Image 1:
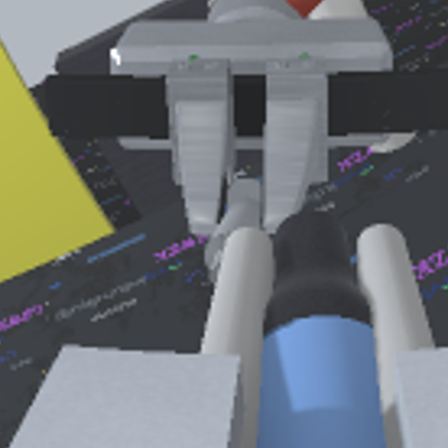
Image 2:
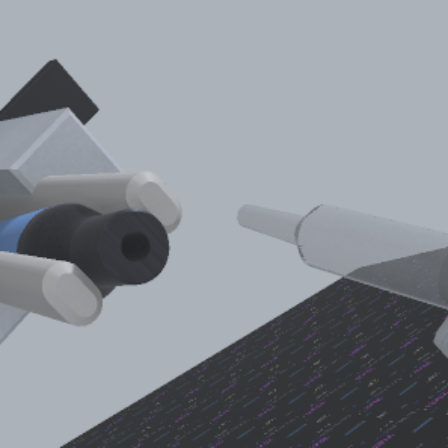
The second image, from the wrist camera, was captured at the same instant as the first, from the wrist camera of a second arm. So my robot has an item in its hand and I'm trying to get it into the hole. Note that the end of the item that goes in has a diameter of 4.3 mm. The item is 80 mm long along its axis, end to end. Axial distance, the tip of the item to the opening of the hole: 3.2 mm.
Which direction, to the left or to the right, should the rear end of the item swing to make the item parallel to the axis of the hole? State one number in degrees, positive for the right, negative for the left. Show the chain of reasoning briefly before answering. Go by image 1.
Tip at [219, 276]
50 mm back along its center line: [242, 223]
If it were straight, that would be at [234, 149]
The difference has a component of 9.6 px to the right
At about 4.42 px/mm, that's 9.6 / 4.42 = 2.2 mm
Its rear end leans asin(2.2 / 50) = 3° that way, so its tip points to the left
Answer: -3
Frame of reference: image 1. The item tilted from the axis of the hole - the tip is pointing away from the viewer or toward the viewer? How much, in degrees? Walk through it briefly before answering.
Tip at [219, 276]
50 mm back along its center line: [242, 223]
If it were straight, that would be at [234, 149]
The difference has a component of 67.3 px away from the viewer
At about 3.81 px/mm, that's 67.3 / 3.81 = 17.7 mm
Its rear end leans asin(17.7 / 50) = 21° that way, so its tip points toward the viewer
Answer: 21 deg toward
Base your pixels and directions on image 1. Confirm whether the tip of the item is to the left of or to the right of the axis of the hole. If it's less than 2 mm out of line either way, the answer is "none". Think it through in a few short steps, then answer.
Tip at [219, 276], hole at [310, 239]
Gap along the axis ≈ 3.2 mm
Pushed straight in, it lands at [218, 286]
Its miss has a component of 90.9 px to the left
Scale that way ≈ 6.34 px/mm
Offset = 90.9 / 6.34 = 14.3 mm
Answer: Left
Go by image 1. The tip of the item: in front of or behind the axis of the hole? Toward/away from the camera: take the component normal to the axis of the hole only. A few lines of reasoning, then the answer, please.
Image 1: tip at [219, 276], hole at [310, 239]
Image 2: tip at [245, 215], hole at [135, 246]
Let g be the gap along the axis, d the offset away from image 1's camera, and s the offset to the right in image 1
s ≈ -14.3 mm
In image 1 it looks -5.3 mm out along the axis: 0.53 g - 0.84 d - 0.09 s = -5.3
In image 2 it looks 17.1 mm out along the axis: 0.39 g + 0.62 d - 0.68 s = 17.1
Solving: g = 3.2 mm, d = 9.9 mm
Answer: Behind
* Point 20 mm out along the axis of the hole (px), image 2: [195, 237]
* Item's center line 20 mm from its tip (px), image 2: [345, 242]
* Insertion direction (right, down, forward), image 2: [-0.39, 0.05, 0.92]
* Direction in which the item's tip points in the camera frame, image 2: [-0.59, -0.22, 0.78]
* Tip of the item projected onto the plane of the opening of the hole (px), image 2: [235, 217]
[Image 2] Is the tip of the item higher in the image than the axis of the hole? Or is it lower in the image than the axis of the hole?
Higher
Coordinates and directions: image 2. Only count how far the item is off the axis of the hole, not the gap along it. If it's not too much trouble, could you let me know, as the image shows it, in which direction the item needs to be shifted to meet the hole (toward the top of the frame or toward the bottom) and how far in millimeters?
Toward the bottom of the frame, 1.9 mm
